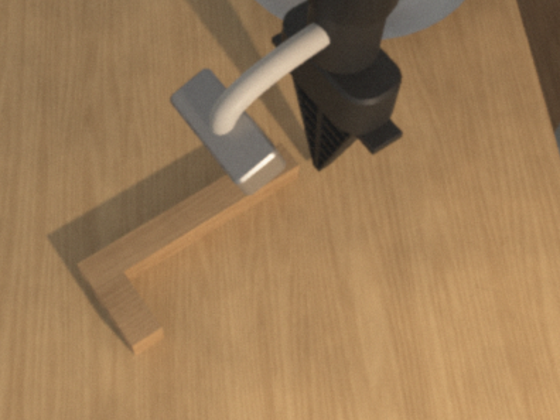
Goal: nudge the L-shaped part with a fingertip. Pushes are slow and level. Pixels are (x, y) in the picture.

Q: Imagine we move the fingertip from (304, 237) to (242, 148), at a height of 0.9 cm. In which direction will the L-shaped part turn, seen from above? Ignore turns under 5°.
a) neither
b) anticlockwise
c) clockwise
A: b
